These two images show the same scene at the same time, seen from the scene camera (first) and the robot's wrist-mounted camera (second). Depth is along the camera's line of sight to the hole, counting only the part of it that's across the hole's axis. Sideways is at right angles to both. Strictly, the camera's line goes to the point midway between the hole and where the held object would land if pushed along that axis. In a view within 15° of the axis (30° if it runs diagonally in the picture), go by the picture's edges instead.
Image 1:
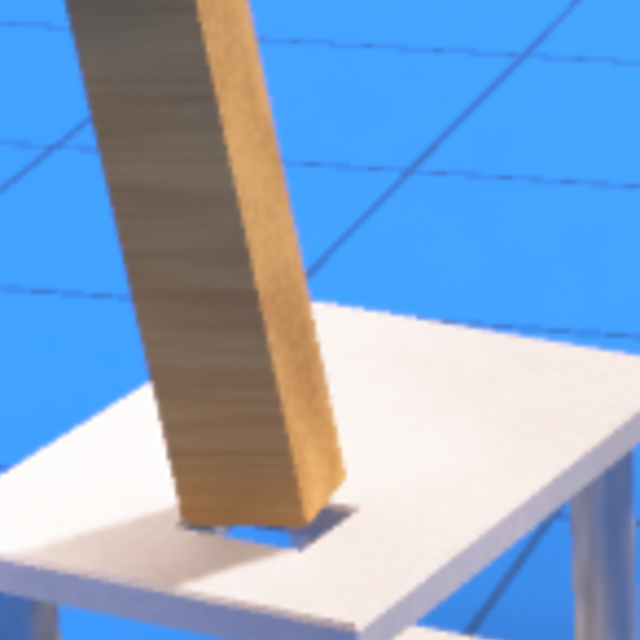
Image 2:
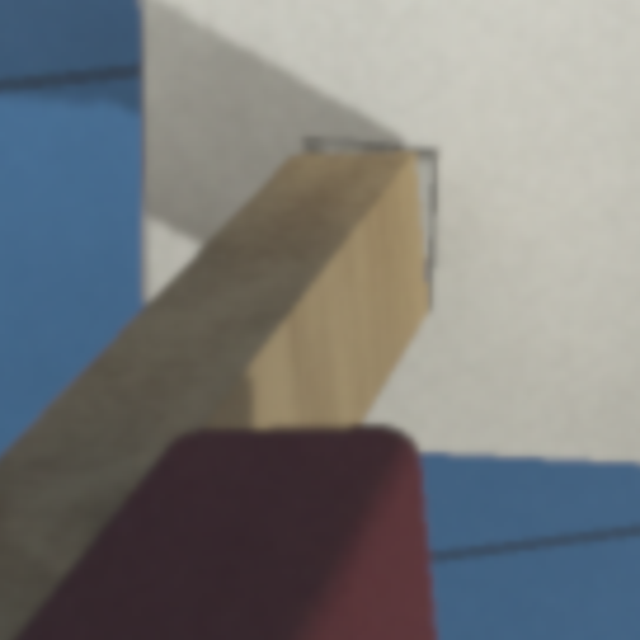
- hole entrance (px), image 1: (267,517)
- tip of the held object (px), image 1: (266,505)
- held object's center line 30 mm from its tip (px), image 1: (181,115)
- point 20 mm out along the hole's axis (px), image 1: (249,254)
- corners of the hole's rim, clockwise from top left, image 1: (179,525), (235,486), (354,509), (300,548)
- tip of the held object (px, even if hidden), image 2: (363,231)
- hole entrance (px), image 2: (365,226)
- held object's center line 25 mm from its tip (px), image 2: (236,398)
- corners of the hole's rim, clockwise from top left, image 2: (303,142), (432,151), (425,306), (300,299)
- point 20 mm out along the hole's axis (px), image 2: (306,389)
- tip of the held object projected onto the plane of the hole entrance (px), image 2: (365,225)
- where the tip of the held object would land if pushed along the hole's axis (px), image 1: (267,516)

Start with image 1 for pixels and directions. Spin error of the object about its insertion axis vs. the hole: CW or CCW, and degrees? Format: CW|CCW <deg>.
CCW 8

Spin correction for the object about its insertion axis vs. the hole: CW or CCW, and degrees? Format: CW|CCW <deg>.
CW 8

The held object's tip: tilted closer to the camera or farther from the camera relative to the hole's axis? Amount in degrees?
farther, 1 deg

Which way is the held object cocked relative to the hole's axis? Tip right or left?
right

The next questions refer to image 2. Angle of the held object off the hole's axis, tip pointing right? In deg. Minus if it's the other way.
7

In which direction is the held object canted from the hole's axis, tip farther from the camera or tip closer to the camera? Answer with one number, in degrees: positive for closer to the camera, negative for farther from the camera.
-4
